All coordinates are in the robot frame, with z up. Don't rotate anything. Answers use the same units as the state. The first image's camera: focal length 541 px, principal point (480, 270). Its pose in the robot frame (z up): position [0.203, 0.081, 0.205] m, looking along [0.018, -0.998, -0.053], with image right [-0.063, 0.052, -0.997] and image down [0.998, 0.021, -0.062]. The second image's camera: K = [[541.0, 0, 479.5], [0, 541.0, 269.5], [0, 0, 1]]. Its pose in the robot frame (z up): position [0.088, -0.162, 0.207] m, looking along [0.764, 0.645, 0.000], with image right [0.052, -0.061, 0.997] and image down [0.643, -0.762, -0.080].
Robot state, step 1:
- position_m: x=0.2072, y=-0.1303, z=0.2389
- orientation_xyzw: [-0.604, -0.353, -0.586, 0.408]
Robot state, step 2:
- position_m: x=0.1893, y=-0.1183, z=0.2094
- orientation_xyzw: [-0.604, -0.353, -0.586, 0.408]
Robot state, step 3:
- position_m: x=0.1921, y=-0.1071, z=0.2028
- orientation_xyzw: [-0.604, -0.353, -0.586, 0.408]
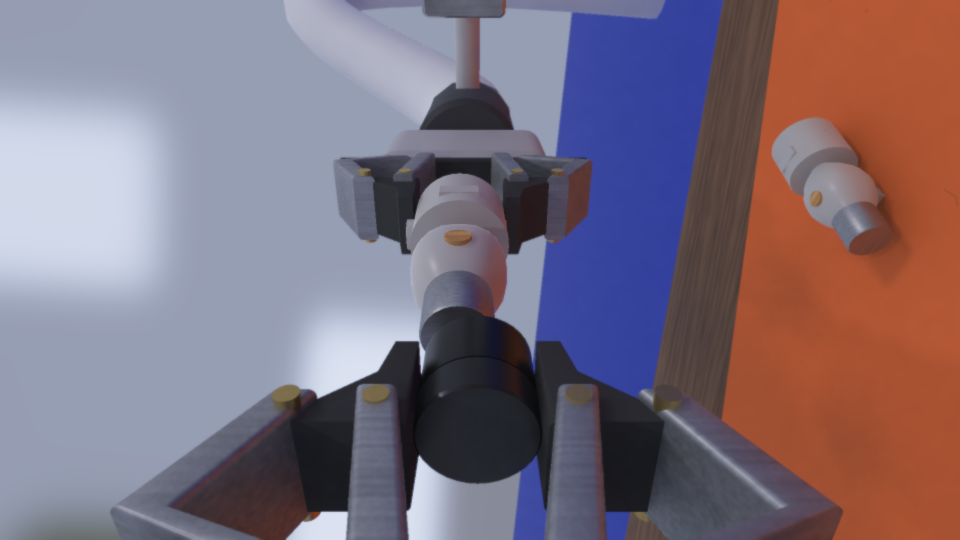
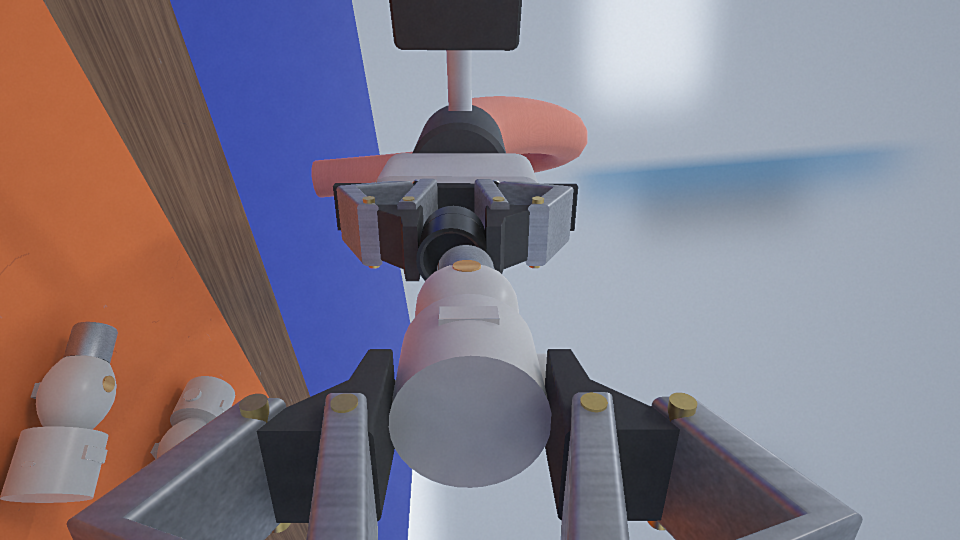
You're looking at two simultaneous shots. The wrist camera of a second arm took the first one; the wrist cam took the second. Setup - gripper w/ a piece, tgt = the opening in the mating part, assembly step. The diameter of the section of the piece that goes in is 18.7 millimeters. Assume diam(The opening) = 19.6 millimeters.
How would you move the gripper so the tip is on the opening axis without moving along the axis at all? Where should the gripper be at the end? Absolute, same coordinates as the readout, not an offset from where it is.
x=0.1923, y=-0.1071, z=0.1979
